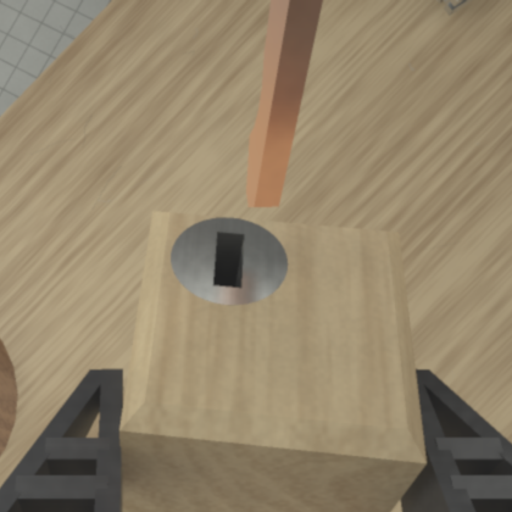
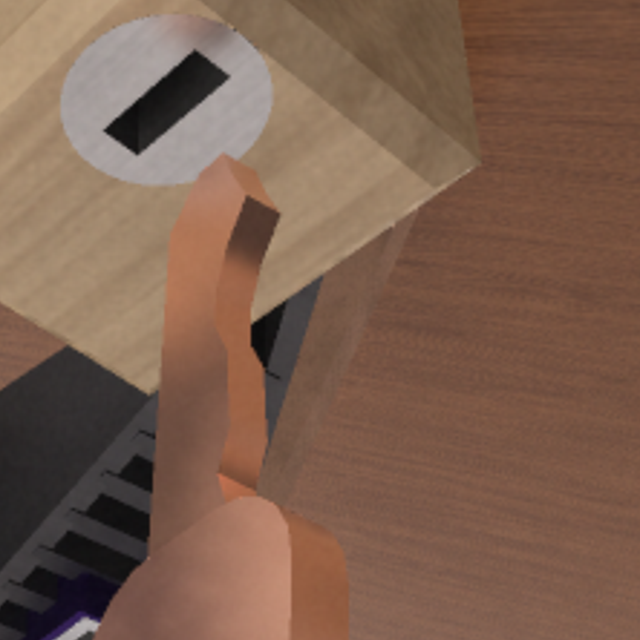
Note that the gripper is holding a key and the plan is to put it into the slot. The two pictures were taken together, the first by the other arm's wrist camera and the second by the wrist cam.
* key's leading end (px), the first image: [258, 198]
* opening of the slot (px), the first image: [229, 259]
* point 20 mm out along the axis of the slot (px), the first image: [250, 120]
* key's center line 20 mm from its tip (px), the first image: [286, 43]
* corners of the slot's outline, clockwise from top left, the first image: [217, 232], [244, 234], [241, 288], [212, 285]
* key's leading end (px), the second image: [227, 172]
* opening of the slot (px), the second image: [165, 103]
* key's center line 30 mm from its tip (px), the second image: [208, 562]
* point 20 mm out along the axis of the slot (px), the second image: [168, 325]
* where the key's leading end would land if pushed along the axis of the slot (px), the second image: [224, 96]
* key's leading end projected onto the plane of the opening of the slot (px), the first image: [250, 243]
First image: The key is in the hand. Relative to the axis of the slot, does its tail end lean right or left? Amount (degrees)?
left, 1°
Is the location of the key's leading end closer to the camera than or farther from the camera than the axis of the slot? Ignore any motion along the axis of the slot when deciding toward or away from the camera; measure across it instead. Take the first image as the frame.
farther
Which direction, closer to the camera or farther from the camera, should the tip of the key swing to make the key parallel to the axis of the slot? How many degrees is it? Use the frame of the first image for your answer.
closer, 4°
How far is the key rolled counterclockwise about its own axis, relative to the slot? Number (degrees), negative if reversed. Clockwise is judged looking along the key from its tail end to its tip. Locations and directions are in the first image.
8
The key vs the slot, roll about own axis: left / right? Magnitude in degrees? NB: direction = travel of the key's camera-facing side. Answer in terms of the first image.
right, 8°
